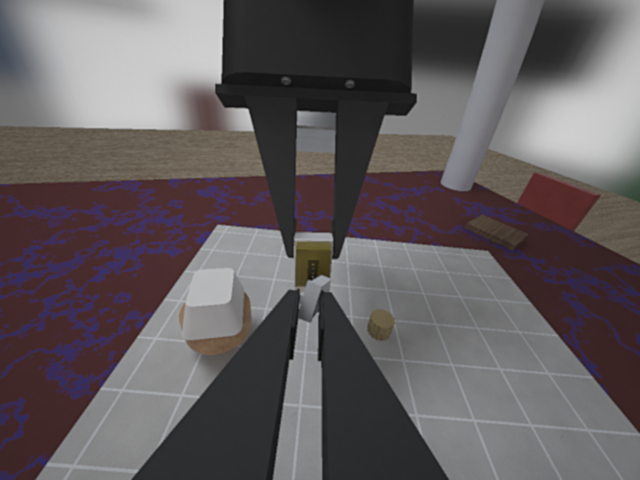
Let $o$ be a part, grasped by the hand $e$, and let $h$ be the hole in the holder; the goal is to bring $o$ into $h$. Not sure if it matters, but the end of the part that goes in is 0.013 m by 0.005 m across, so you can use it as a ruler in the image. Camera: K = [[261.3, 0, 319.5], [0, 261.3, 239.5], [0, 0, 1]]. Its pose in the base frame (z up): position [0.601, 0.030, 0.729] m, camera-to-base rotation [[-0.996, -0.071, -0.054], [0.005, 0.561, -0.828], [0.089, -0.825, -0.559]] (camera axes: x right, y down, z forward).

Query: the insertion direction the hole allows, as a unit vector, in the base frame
[0.00, -0.96, -0.28]
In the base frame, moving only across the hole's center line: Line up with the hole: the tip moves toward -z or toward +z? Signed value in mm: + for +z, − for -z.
-0.2
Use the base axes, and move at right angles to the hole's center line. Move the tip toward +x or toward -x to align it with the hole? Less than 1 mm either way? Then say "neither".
+x
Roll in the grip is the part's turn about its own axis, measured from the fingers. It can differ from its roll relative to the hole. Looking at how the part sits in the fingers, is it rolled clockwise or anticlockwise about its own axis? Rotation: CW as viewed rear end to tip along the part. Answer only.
clockwise
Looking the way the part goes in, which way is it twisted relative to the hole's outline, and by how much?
Clockwise, 13°
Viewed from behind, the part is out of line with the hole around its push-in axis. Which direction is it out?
Clockwise
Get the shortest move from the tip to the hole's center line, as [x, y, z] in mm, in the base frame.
[4.2, 0.1, -0.2]
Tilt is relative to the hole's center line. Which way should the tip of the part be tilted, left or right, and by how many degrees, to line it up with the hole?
Left, 14 degrees
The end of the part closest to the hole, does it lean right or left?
It leans right.
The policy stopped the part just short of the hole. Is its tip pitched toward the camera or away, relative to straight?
Its tip is pitched away from the camera.
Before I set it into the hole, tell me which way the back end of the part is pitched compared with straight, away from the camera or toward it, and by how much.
Toward the camera by 19°
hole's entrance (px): [313, 272]
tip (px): [322, 290]
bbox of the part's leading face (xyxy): [313, 275, 331, 305]
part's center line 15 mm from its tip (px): [314, 297]
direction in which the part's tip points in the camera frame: [0.23, 0.00, 0.97]
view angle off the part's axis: 17 degrees
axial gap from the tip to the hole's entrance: 19.6 mm
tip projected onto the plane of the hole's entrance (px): [321, 272]
